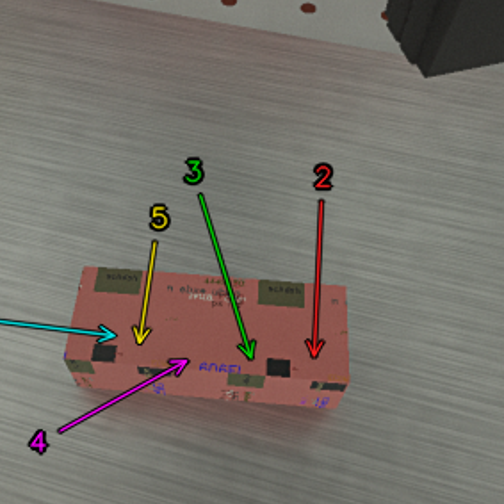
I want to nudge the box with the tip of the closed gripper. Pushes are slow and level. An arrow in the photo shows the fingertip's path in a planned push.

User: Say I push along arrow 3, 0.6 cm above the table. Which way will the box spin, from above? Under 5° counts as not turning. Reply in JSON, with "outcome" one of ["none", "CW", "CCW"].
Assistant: {"outcome": "CW"}
